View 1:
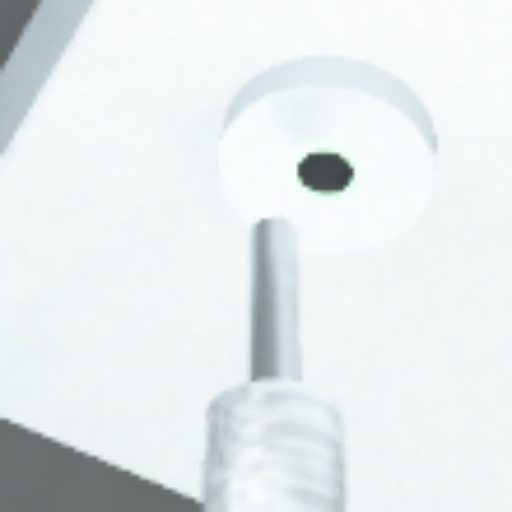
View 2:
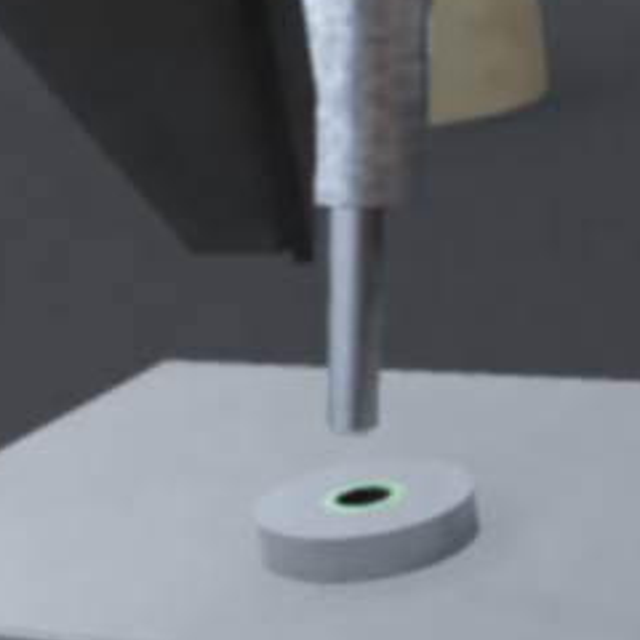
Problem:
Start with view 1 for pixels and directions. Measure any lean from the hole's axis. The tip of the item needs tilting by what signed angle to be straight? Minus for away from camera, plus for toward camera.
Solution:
-9°
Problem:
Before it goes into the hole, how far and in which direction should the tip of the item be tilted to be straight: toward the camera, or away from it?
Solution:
9° away from the camera
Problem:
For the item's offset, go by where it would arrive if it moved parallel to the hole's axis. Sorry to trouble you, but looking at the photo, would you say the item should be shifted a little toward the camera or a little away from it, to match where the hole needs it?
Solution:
toward
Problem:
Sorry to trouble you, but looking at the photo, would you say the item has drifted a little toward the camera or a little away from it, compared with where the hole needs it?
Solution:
away
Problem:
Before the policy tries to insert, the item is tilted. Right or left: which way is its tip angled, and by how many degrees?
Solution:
Left, 6 degrees
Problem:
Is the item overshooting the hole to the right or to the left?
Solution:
left
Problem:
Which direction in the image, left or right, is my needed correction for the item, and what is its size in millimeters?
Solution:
Right, 3.4 mm
